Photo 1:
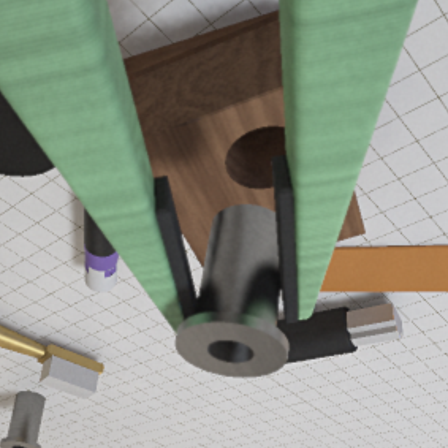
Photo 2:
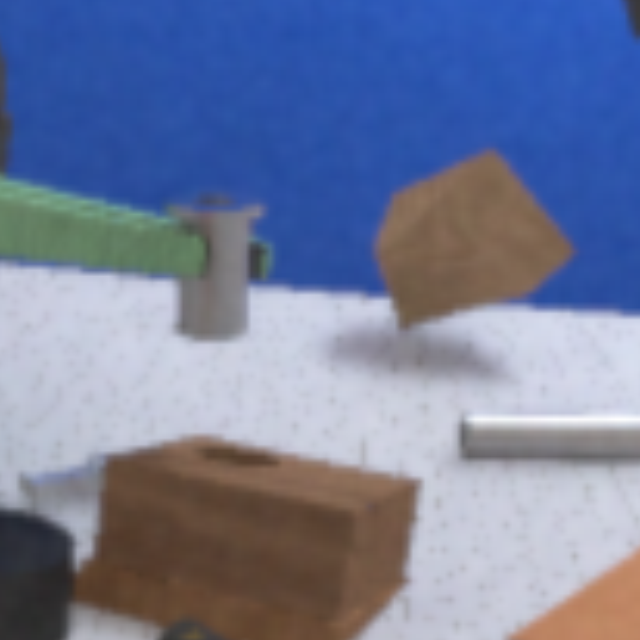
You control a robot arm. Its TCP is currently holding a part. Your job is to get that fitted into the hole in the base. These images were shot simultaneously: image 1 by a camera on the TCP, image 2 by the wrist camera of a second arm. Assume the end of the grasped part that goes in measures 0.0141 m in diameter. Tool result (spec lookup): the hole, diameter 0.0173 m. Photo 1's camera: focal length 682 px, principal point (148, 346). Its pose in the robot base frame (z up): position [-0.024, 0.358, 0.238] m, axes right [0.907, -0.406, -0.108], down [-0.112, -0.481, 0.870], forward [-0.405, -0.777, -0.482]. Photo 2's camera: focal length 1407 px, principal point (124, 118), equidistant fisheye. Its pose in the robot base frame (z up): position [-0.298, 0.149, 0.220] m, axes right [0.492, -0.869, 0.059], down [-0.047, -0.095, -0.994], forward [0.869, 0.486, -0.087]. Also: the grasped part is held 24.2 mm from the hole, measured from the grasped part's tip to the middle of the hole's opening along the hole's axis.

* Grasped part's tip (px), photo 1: (248, 229)
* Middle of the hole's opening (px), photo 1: (266, 159)
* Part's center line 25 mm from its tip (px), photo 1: (231, 346)
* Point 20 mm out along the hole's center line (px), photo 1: (278, 230)
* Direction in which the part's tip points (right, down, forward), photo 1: [0.19, -0.87, 0.46]
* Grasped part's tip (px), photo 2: (211, 331)
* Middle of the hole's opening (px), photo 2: (237, 456)
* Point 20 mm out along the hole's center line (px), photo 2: (251, 357)
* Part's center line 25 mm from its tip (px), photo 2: (214, 205)
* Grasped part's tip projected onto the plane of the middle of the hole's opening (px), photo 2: (194, 451)
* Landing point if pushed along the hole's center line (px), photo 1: (236, 140)
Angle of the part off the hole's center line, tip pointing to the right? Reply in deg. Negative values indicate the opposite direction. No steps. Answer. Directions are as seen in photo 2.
6
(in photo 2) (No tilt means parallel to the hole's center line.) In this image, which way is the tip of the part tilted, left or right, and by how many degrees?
Right, 6 degrees
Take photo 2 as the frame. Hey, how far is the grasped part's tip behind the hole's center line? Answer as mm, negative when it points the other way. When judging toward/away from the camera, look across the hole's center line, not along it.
-1
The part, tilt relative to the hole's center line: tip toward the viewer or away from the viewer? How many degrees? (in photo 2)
Away, 12°
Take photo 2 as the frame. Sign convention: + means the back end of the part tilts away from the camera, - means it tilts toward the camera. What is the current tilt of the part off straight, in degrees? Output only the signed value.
-12
